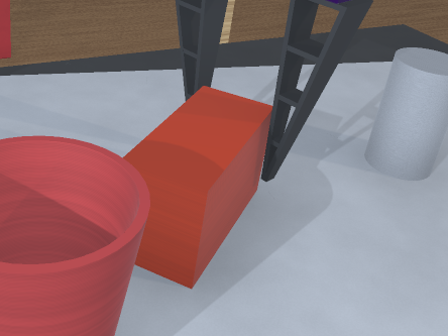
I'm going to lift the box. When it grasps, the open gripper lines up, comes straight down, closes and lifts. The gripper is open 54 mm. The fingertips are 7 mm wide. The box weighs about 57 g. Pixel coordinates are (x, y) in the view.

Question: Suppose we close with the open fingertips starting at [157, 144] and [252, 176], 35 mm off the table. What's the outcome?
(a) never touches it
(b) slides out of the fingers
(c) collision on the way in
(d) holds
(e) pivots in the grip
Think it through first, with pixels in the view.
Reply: Way in: clear.
The fingers overlap it by 21 mm from their tips.
Width at the pads: 42 mm
Once gripped, the pads press on it head-on.
Weight: about 57 g
Center of mass: [198, 176], 7 mm horizontally from the middle of where it's gripped
The pads can hold that.
Answer: d
